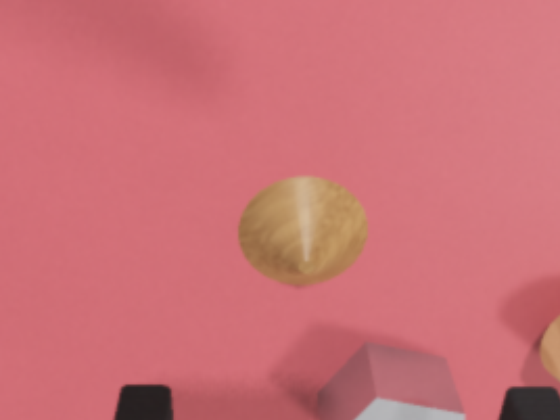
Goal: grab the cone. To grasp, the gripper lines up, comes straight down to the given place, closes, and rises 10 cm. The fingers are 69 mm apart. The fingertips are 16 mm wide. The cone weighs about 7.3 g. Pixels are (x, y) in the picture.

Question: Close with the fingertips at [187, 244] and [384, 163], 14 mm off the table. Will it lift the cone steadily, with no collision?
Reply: No
